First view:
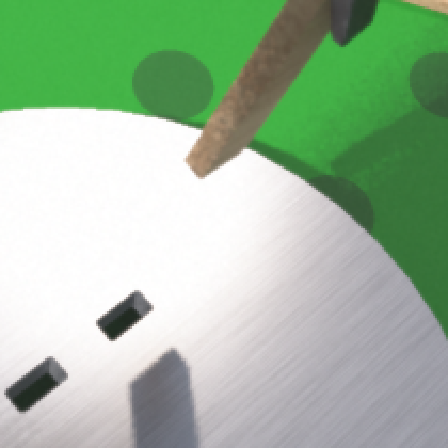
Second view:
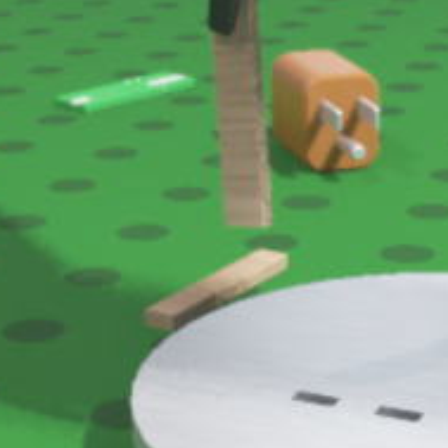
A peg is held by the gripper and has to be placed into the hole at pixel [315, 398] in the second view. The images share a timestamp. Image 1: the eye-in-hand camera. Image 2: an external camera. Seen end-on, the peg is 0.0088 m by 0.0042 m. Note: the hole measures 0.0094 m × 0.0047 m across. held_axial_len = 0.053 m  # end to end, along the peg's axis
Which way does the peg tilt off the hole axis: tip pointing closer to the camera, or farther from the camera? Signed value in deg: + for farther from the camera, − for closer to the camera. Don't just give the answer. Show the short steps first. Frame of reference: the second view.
If it were straight, the peg would be seen about 72° from end-on
It's seen about 80° from end-on
Its top leans 80 - 72 = 8° farther from the camera, so its tip points closer to the camera
=> -8

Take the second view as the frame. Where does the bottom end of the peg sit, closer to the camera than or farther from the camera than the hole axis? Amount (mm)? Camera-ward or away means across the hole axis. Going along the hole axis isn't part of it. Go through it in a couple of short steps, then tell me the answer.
The second view: tip at (248, 224), hole at (315, 398)
The first view: tip at (213, 156), hole at (124, 315)
Let g be the gap along the axis, d the offset away from the second view's camera, and s the offset to the right in the second view
s ≈ -12.8 mm
In the second view it looks 33.8 mm out along the axis: 0.91 g + 0.41 d + 0.01 s = 33.8
In the first view it looks 5.9 mm across the axis (right is positive): 0.98 d - 0.19 s = 5.9
Solving: g = 35.7 mm, d = 3.5 mm
=> farther, 3.5 mm

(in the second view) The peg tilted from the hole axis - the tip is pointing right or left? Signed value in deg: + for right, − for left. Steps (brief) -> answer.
Tip at (248, 224)
30 mm back along its center line: (238, 74)
If it were straight, that would be at (245, 78)
The difference has a component of 7.8 px left
At about 5.09 px/mm, that's 7.8 / 5.09 = 1.5 mm
Its top leans asin(1.5 / 30) = 3° that way, so its tip points right
=> 3
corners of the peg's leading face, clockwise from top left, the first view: (181, 159), (225, 131), (243, 152), (199, 182)
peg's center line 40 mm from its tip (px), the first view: (314, 9)
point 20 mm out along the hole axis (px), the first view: (139, 263)
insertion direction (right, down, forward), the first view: [-0.23, 0.57, 0.79]
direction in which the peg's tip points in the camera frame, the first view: [-0.37, 0.54, 0.76]
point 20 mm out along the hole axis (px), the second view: (314, 305)
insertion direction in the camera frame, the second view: [0.03, 0.98, 0.21]
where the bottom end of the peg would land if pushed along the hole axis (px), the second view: (252, 391)
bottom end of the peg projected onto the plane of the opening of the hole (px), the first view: (178, 259)

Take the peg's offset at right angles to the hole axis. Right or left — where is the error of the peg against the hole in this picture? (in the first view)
Right

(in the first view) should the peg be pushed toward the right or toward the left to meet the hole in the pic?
toward the left
